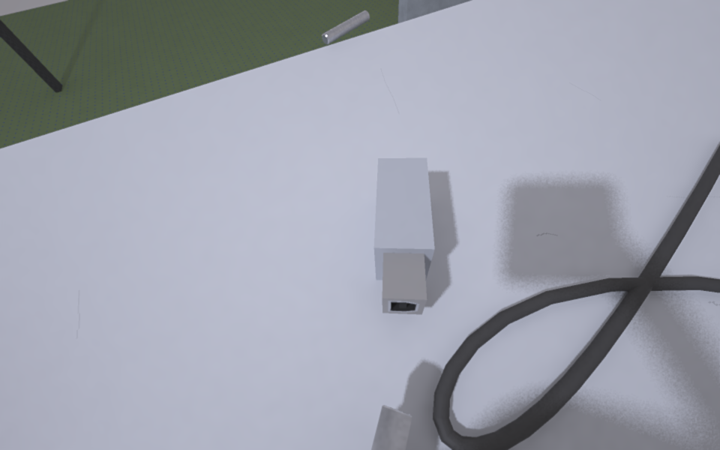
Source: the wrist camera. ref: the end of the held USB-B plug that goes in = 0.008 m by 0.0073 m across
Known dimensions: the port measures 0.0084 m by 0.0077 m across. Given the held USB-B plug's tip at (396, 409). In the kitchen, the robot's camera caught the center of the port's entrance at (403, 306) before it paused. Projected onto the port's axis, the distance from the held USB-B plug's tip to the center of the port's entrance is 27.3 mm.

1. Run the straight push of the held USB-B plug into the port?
Not yet. Tilt the held USB-B plug's tail end 15 deg to the right and 3 deg toward the viewer, pivoting on its tip. Shift the held USB-B plug 2.0 mm to the right and 3.6 mm away from the viewer. Then guide it straight in.
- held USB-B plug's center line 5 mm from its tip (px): (391, 433)
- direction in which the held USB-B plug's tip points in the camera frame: [0.31, -0.83, 0.46]
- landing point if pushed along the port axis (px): (396, 302)
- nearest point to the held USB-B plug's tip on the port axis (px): (404, 411)
